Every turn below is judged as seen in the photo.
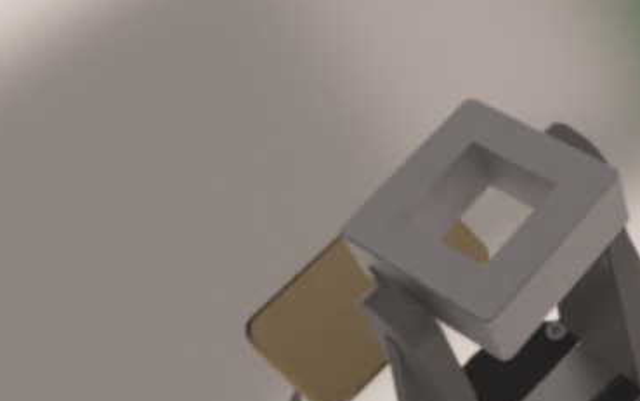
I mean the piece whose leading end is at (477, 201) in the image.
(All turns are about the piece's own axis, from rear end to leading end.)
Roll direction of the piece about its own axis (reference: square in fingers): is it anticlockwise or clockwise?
anticlockwise

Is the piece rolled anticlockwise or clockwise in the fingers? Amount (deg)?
6° anticlockwise
